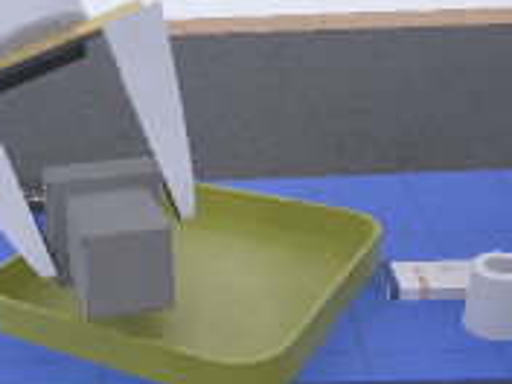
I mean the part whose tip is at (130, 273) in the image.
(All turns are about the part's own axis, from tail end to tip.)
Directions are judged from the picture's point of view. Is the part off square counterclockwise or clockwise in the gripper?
Clockwise
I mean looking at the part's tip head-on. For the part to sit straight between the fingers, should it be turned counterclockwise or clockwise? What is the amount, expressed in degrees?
17.6 degrees counterclockwise
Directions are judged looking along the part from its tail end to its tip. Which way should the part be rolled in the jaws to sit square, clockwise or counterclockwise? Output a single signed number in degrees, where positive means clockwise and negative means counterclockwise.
17.6
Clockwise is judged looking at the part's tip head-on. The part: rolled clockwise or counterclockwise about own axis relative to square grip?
Clockwise
